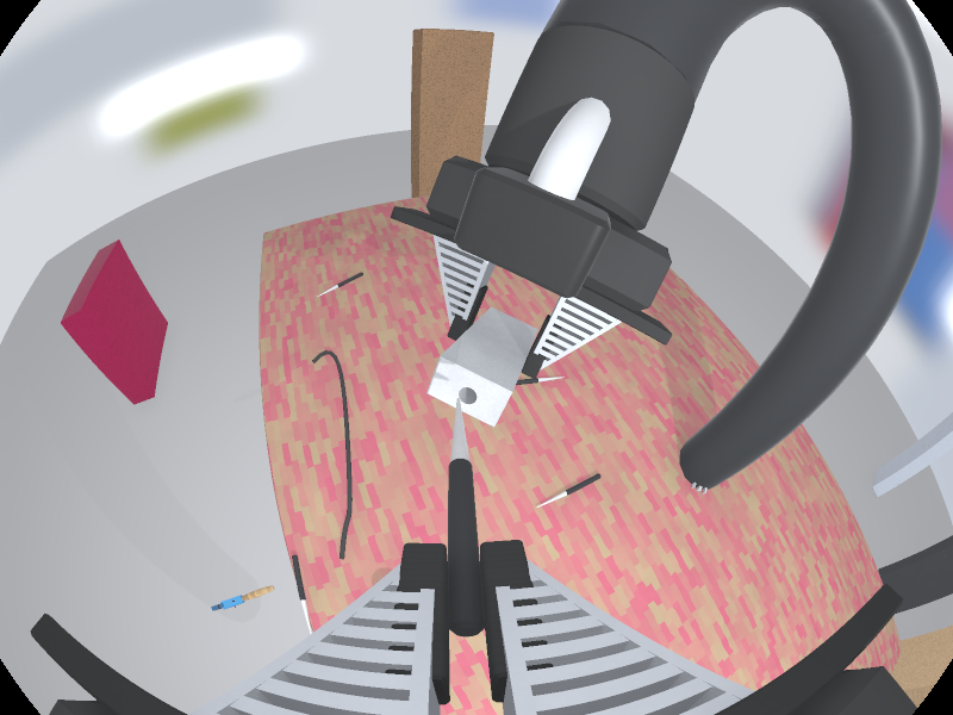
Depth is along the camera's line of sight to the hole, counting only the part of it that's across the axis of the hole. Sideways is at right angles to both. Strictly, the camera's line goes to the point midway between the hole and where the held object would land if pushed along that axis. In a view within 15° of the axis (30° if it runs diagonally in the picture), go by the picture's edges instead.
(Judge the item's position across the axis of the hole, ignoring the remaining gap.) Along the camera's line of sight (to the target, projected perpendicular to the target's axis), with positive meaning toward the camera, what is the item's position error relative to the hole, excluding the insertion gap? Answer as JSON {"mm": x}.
{"mm": 4.4}

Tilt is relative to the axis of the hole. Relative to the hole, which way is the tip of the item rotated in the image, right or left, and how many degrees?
Left, 17 degrees
